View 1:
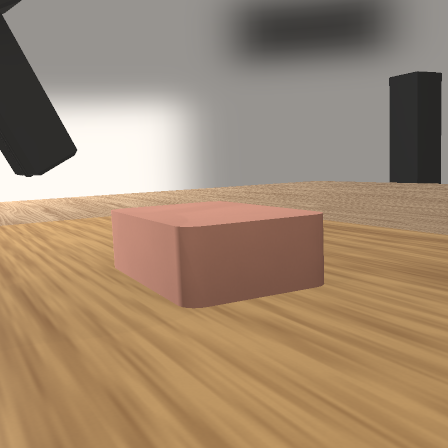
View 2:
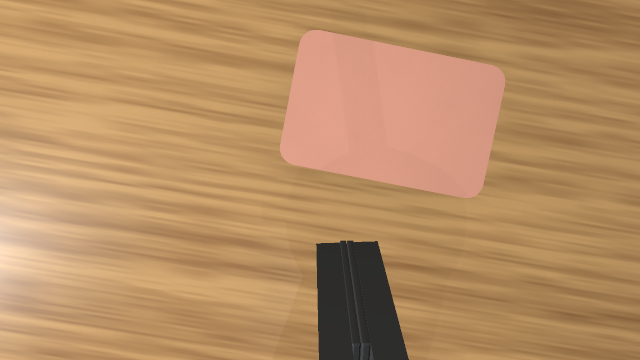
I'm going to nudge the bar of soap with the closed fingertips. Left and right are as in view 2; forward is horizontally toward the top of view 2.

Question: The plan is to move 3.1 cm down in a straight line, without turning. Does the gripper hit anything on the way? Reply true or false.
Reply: false
